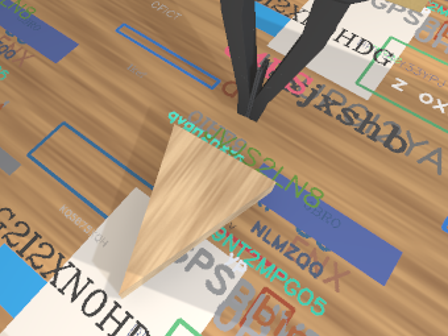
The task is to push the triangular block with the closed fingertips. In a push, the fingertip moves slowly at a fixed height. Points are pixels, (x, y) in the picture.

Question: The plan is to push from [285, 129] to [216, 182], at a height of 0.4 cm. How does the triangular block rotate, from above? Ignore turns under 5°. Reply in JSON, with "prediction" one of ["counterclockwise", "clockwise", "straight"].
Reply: {"prediction": "straight"}
